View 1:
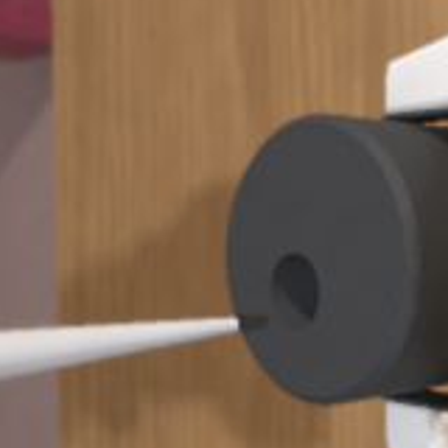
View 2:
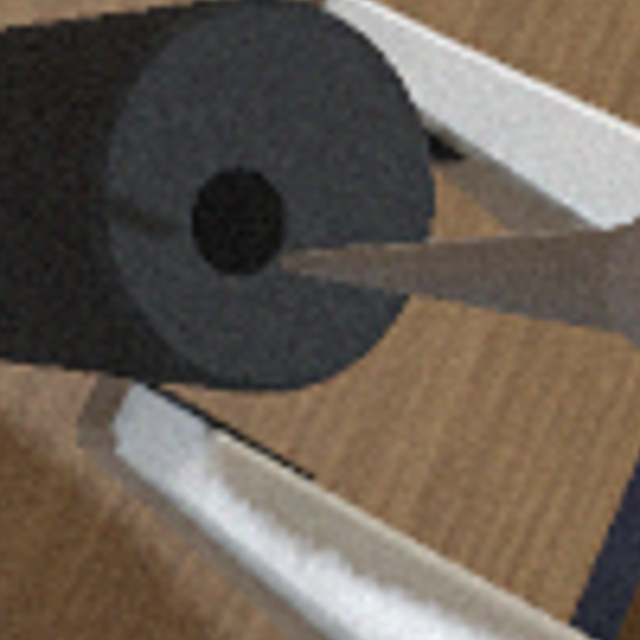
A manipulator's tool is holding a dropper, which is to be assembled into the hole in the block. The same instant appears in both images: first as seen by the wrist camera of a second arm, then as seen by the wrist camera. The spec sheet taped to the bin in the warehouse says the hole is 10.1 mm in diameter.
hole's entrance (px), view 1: (294, 291)
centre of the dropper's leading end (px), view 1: (234, 324)
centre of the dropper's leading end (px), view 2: (288, 262)
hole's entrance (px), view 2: (239, 222)
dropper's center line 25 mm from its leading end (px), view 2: (433, 269)
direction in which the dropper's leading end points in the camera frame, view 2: [-0.59, -0.02, 0.81]
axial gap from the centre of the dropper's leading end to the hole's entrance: 10.1 mm
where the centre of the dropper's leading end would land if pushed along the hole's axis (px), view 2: (229, 259)
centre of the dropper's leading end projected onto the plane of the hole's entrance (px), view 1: (298, 319)
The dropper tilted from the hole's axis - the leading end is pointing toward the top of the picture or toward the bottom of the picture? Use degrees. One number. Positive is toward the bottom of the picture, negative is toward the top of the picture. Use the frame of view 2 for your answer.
0
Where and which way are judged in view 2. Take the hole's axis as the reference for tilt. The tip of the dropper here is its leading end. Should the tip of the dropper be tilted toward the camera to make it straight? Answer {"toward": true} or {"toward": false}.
{"toward": true}
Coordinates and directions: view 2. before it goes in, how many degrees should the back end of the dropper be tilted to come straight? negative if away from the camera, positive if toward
-5°
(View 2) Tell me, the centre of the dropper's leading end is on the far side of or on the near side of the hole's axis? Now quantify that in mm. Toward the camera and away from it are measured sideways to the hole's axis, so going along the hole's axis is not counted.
near side, 0.9 mm
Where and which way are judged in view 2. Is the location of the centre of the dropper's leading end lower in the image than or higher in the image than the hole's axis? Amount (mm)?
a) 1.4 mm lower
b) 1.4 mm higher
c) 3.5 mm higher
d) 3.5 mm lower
d
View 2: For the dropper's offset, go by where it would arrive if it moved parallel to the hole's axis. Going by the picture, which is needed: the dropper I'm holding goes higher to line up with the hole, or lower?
higher
